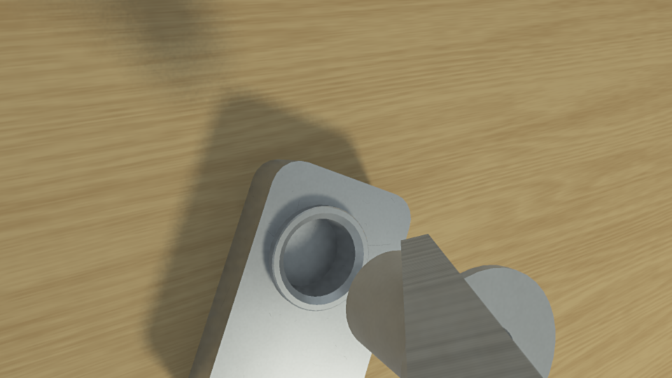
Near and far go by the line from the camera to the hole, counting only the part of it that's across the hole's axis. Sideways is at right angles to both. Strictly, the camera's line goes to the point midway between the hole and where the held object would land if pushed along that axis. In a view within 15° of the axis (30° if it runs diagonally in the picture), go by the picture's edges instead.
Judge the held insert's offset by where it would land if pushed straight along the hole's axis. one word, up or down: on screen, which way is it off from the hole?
down
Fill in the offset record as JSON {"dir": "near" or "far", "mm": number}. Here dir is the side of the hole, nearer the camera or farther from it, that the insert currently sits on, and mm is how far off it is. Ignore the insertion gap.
{"dir": "far", "mm": 1}
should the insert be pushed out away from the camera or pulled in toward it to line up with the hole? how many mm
pulled in toward the camera, 1 mm
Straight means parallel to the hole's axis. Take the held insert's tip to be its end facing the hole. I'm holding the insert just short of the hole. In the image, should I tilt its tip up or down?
Down
